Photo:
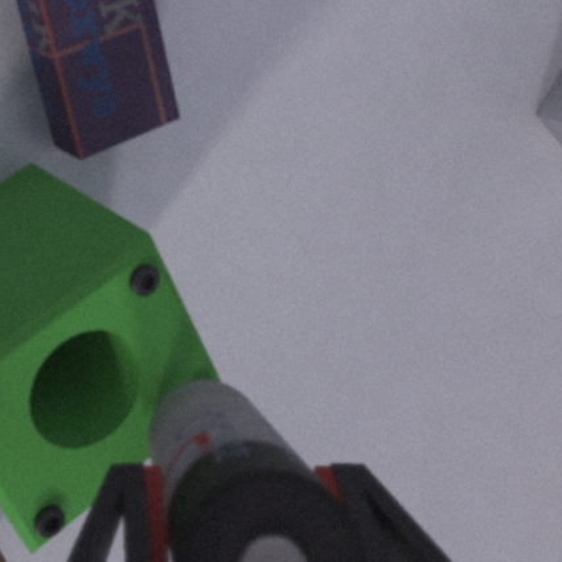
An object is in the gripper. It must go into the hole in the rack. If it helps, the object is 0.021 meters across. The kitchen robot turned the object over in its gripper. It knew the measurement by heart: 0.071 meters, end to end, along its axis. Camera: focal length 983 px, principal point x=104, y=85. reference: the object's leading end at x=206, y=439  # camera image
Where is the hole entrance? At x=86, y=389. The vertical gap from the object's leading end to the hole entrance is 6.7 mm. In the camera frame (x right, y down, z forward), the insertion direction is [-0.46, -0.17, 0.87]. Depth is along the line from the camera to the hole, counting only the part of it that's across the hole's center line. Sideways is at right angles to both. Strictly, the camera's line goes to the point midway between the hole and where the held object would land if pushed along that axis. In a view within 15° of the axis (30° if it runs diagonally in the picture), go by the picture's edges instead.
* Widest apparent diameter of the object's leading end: 122 px
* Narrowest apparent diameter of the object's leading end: 116 px
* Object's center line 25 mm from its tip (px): x=222, y=472
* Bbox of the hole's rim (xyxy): [29, 330, 141, 448]
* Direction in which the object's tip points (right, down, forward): [0.00, 0.15, 0.99]
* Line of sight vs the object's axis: 12°
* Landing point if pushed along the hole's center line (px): x=186, y=422
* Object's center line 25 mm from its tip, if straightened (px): x=293, y=517
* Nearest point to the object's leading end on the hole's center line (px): x=104, y=407

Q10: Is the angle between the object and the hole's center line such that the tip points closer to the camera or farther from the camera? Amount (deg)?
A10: 33° farther

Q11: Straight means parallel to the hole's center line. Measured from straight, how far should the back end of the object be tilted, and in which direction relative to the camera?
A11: 33°, away from the camera

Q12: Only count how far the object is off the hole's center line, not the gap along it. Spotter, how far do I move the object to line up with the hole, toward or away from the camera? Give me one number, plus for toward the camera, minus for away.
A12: +22.3 mm
